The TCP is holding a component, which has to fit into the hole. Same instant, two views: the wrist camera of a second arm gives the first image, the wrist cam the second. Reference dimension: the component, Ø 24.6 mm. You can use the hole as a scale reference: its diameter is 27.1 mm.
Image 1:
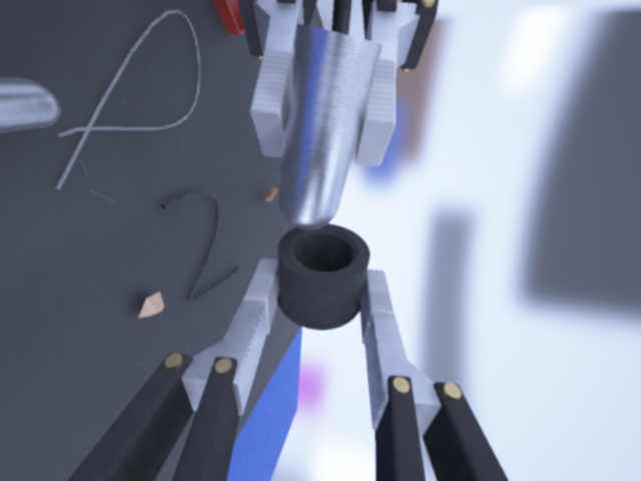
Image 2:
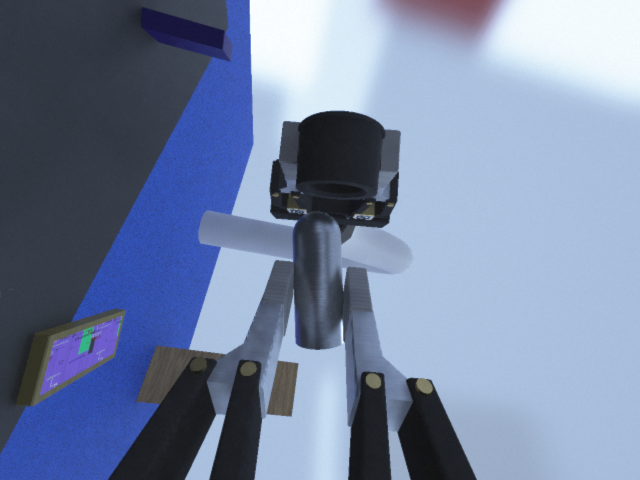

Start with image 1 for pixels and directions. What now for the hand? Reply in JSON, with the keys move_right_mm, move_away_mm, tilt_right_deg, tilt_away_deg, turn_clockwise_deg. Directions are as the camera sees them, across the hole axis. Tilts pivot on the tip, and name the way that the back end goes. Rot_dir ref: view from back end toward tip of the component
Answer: {"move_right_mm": 9.3, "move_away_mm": -0.8, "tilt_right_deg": -7, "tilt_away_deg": 0, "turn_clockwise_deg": 0}
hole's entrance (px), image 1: [324, 248]
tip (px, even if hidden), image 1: [304, 224]
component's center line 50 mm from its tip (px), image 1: [329, 91]
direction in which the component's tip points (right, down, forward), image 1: [-0.19, 0.78, 0.59]
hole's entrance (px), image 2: [336, 191]
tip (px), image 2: [315, 212]
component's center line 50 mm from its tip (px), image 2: [319, 311]
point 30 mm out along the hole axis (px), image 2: [330, 250]
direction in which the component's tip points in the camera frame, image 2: [-0.03, -1.00, 0.03]
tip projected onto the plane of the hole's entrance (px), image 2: [317, 189]
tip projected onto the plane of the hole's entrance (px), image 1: [303, 245]
